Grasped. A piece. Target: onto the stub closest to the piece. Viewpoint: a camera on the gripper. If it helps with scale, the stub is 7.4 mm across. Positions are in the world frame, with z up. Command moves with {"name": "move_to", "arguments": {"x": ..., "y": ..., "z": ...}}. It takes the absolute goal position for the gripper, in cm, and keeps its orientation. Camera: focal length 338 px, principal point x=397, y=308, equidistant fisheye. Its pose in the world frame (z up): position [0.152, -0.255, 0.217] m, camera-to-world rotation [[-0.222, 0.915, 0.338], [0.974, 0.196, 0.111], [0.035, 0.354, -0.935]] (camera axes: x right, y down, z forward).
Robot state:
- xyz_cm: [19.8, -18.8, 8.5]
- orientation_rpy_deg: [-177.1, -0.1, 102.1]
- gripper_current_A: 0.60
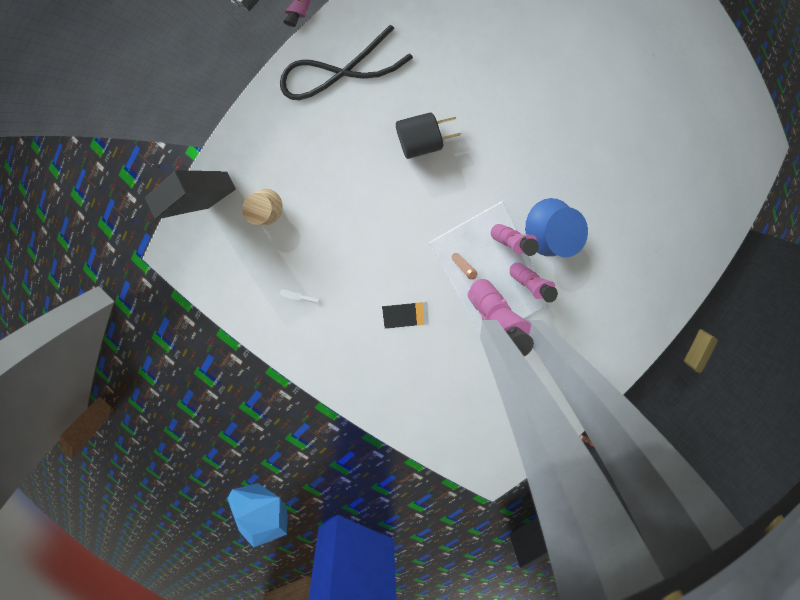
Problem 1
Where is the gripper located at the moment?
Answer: [19.8, -18.8, 8.5]
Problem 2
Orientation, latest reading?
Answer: [-177.1, -0.1, 102.1]
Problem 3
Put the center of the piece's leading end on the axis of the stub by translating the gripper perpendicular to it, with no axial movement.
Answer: {"name": "move_to", "arguments": {"x": 19.6, "y": -18.8, "z": 8.5}}
